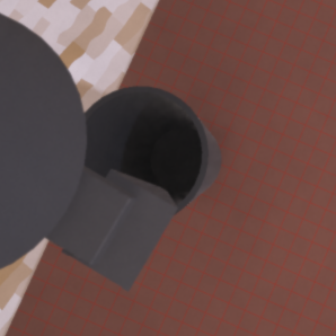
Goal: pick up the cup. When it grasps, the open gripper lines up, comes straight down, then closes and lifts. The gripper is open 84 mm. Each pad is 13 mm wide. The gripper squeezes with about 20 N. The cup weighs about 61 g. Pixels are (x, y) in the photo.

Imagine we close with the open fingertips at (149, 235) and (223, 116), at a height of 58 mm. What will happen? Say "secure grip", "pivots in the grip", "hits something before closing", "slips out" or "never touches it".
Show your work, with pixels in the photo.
Way in: clear.
The fingers overlap it by 29 mm from their tips.
Width at the pads: 72 mm
Once gripped, the pads press on it about 20° from head-on.
Weight: about 61 g
Center of mass: (166, 158), 22 mm horizontally from the middle of where it's gripped
The pads can hold that.
Answer: secure grip
